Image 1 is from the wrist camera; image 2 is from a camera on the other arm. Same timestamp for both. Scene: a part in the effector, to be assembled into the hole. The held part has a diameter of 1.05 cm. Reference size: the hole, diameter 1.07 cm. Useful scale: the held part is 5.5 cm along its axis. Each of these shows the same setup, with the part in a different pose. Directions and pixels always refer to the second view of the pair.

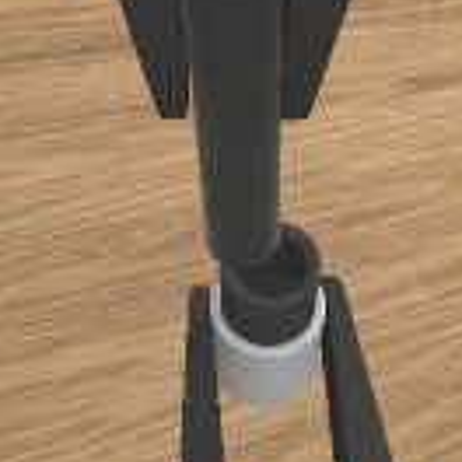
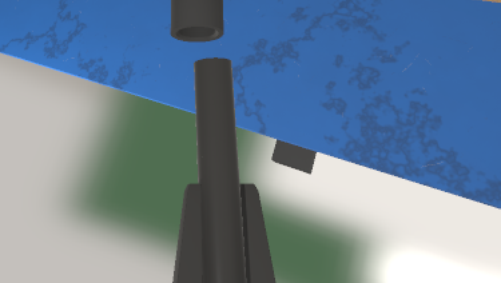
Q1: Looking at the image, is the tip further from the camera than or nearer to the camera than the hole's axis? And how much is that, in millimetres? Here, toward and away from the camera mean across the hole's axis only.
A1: 0.1 mm nearer

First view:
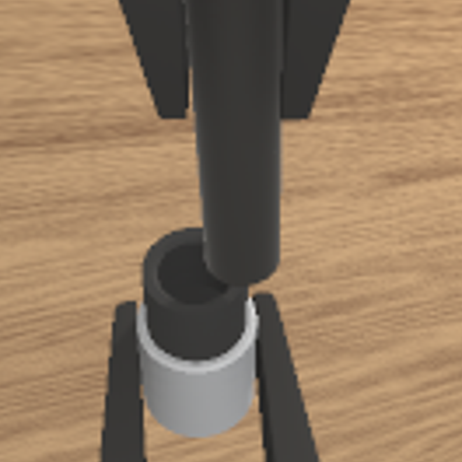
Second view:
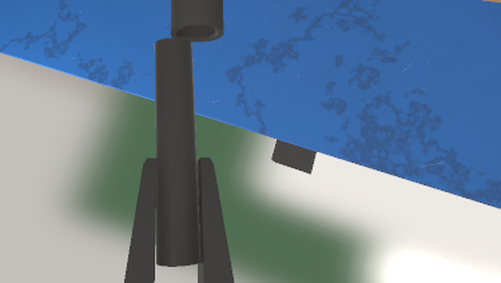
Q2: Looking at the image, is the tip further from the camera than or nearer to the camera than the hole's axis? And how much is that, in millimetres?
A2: 0.3 mm nearer

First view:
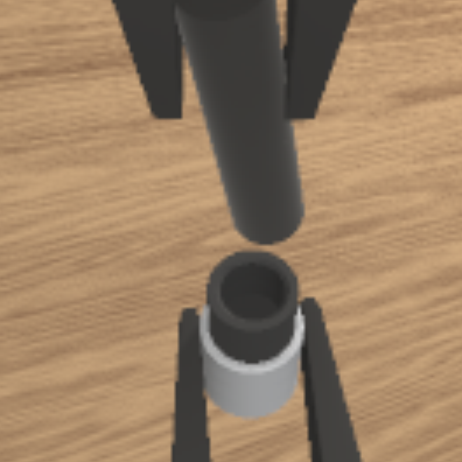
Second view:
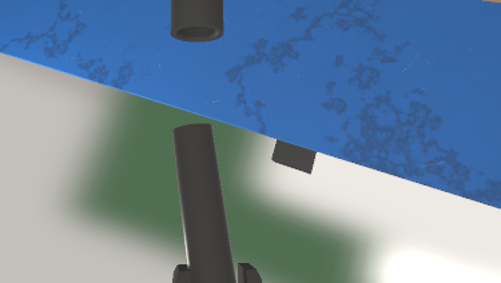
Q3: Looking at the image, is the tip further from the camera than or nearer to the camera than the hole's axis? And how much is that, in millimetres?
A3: 2.0 mm nearer

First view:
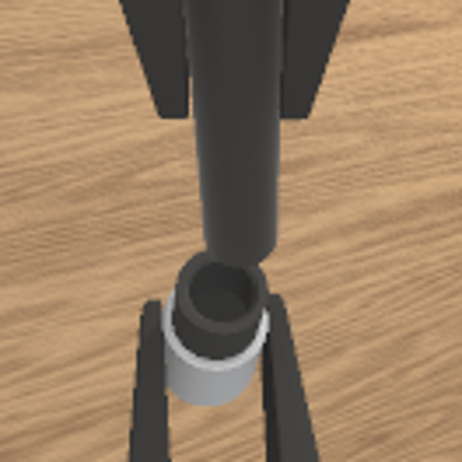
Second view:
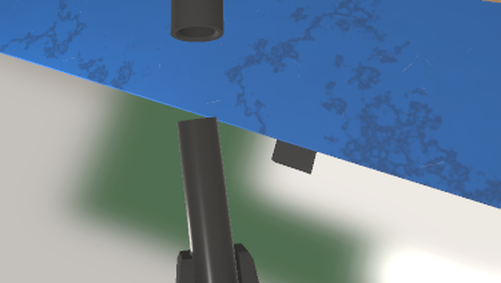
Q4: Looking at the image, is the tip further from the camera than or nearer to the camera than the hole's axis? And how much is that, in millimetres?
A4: 2.1 mm nearer

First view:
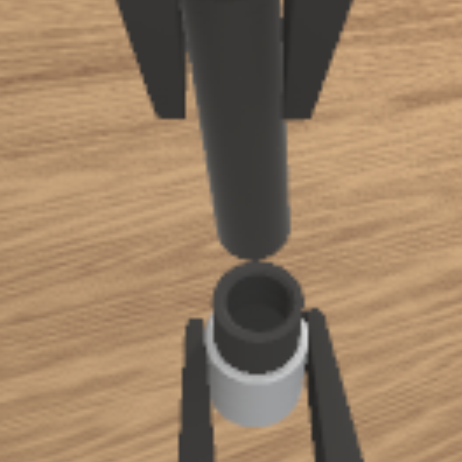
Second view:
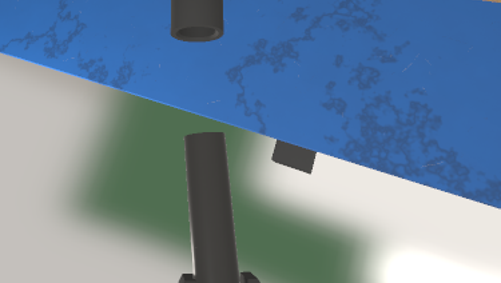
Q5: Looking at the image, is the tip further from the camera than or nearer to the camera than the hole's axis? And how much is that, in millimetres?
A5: 3.2 mm nearer

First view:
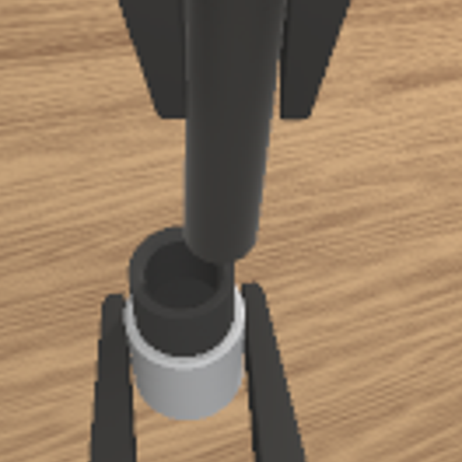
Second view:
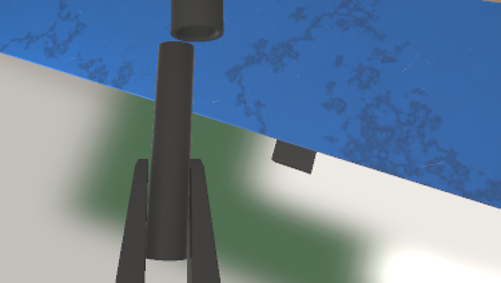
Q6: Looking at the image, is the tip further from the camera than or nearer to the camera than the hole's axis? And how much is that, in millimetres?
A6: 4.6 mm further
